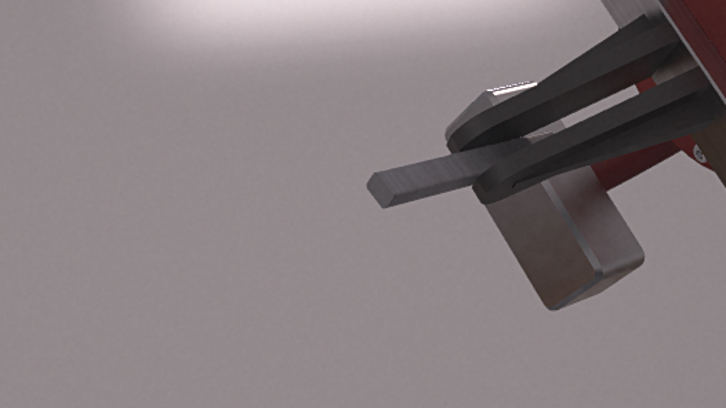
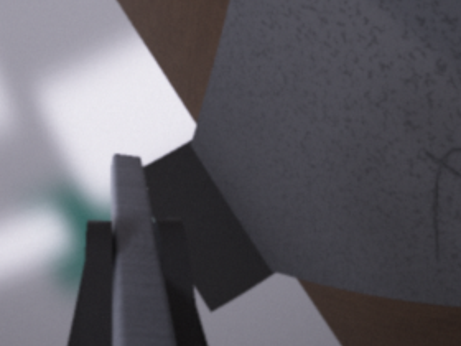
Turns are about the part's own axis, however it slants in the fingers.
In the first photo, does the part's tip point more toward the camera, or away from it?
Toward
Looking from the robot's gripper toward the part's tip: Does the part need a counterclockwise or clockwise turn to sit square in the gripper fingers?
Counterclockwise
